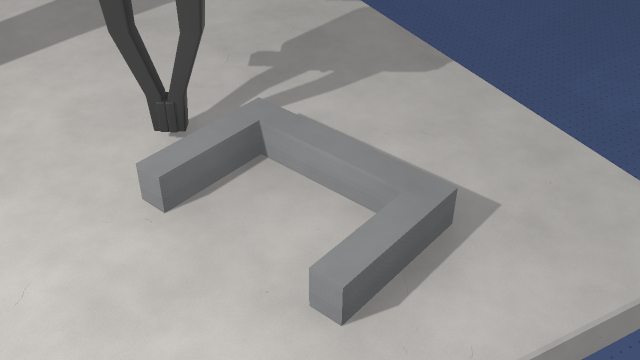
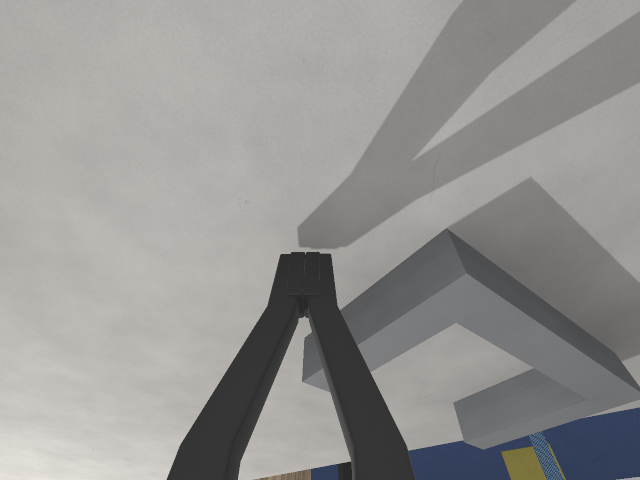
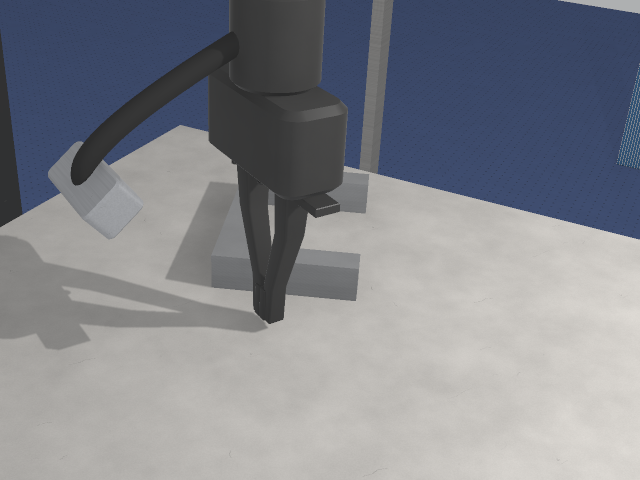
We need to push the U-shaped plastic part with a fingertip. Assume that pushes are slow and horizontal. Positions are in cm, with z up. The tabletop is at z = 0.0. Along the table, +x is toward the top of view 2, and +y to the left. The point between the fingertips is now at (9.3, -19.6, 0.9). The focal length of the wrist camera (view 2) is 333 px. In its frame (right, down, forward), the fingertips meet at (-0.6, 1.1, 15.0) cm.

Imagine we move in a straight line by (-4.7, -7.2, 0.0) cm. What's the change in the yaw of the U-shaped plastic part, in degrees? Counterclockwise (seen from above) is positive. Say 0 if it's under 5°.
0
